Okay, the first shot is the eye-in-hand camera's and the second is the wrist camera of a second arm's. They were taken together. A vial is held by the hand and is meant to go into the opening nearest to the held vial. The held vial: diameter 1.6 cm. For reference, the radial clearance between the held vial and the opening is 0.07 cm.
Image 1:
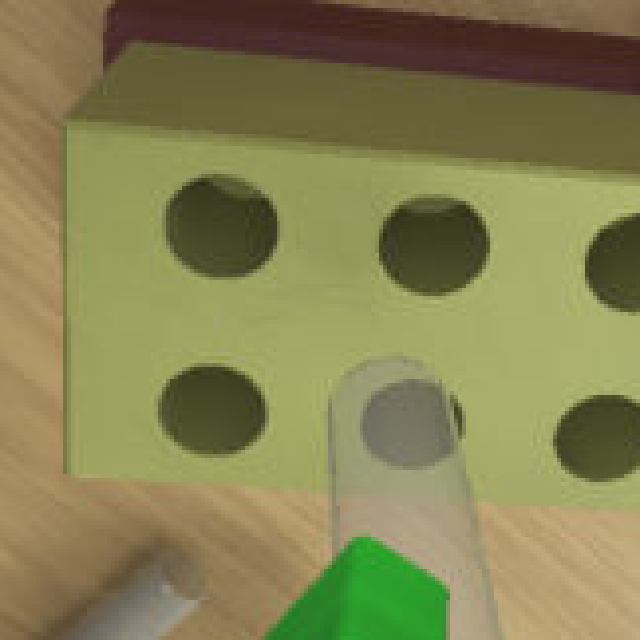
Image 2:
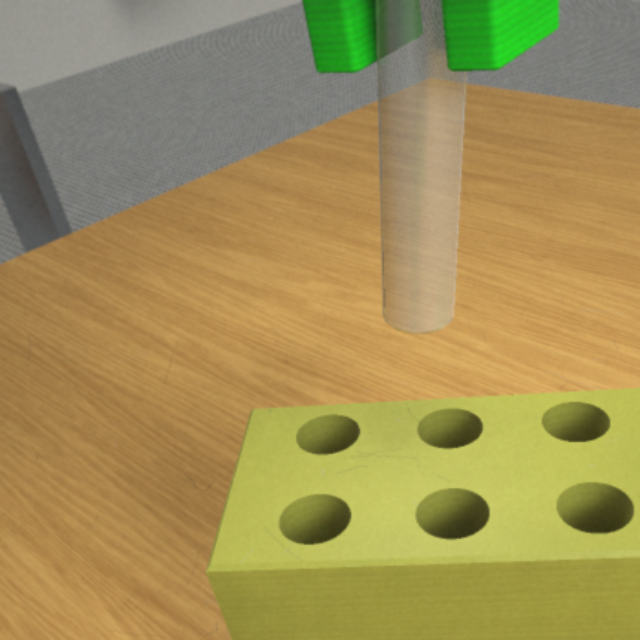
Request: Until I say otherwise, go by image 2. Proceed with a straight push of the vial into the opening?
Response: Not yet. Tilt the vial's rear end 5 degrees to the left, pivoting on its tip. Move the vial 6.2 mm to the right and 6.9 mm away from the viewer. Then push it straight in.
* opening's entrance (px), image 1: [434, 246]
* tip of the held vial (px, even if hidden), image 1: [389, 407]
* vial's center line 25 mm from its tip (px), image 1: [405, 533]
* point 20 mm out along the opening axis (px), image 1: [437, 303]
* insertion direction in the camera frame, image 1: [-0.08, -0.37, 0.93]
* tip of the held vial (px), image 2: [418, 317]
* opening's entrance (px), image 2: [450, 427]
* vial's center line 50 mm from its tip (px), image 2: [422, 62]
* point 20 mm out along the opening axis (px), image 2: [447, 362]
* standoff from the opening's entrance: 36.7 mm
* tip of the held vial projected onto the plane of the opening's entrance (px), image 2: [427, 445]
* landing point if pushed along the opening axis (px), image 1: [391, 284]

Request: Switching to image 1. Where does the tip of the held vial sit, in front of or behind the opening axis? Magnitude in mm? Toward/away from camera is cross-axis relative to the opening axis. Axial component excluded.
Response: behind, 6.3 mm
